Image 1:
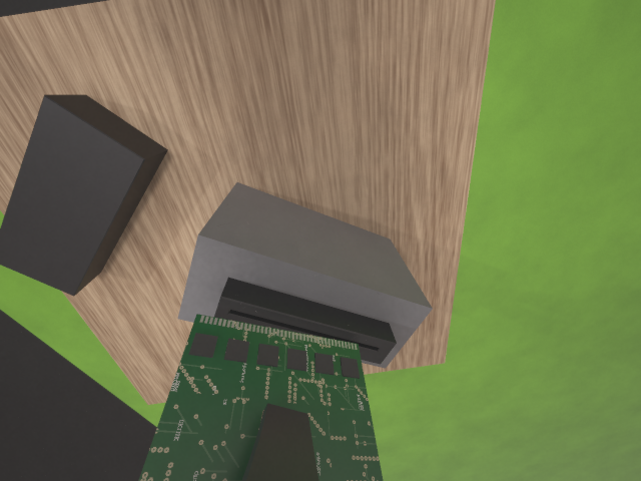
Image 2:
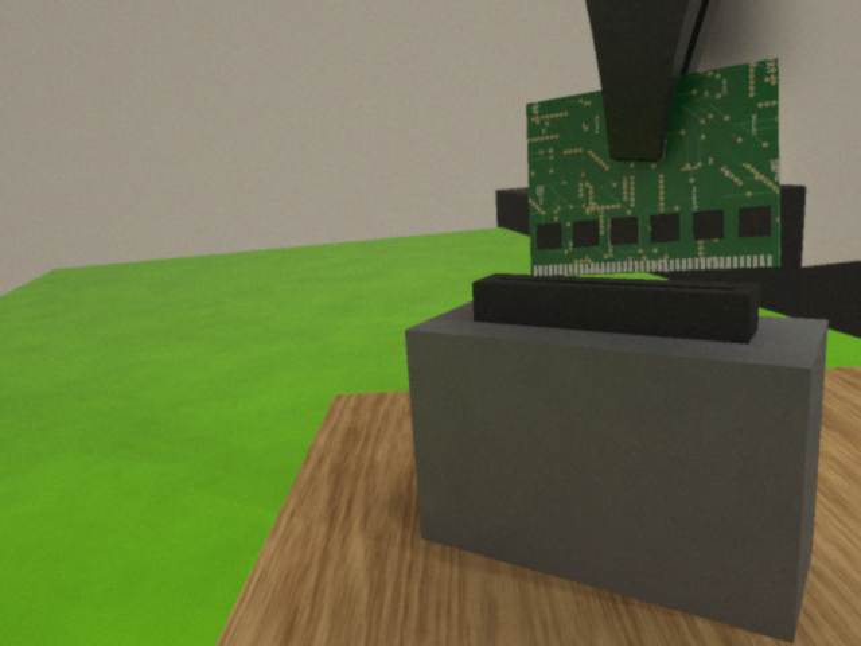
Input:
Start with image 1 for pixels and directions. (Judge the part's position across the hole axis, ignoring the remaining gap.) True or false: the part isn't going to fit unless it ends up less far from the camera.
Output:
False
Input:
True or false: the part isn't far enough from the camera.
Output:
True
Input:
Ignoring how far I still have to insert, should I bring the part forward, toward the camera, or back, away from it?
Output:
I should bring it back.
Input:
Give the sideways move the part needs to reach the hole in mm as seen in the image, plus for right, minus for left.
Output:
+13 mm
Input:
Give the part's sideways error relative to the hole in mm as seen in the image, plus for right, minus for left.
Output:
-13 mm
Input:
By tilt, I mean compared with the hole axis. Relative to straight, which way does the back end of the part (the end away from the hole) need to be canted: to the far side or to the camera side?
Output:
Camera side
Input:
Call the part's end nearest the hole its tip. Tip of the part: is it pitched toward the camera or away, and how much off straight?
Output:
Toward, 10.8°
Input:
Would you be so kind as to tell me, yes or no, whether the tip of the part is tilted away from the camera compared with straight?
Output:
No
